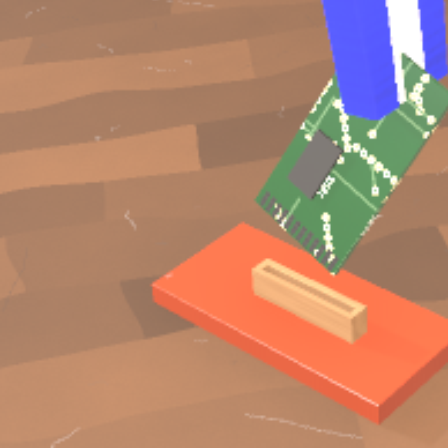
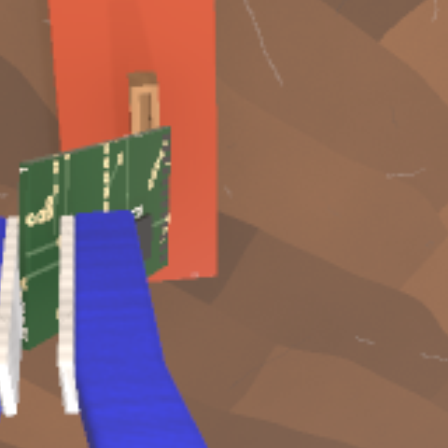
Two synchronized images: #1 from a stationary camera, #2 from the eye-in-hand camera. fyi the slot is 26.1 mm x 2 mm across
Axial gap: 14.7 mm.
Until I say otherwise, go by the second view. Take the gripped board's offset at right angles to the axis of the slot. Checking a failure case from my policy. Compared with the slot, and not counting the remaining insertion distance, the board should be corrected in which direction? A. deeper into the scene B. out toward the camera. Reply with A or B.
B
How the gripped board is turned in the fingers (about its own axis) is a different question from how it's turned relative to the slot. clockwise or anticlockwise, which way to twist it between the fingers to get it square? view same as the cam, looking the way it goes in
anticlockwise
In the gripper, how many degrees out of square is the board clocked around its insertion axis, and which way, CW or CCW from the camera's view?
5° CW
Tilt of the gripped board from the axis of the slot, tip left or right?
right
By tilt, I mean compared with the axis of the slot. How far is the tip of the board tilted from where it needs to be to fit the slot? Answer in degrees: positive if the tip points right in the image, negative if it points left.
+24°
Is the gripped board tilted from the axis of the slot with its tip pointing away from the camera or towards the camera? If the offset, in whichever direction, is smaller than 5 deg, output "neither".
away
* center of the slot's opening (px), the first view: (307, 287)
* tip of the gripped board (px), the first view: (294, 237)
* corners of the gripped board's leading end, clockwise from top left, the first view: (254, 201), (258, 200), (336, 275), (333, 276)
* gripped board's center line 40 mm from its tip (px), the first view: (390, 90)
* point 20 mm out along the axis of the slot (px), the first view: (303, 214)
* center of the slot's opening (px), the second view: (146, 154)
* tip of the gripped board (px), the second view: (165, 196)
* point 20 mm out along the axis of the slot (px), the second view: (154, 209)
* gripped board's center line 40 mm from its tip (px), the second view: (53, 246)
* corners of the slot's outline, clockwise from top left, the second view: (138, 94), (149, 93), (154, 210), (144, 211)
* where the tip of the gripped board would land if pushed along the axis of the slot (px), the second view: (159, 157)
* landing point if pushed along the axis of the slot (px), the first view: (298, 291)
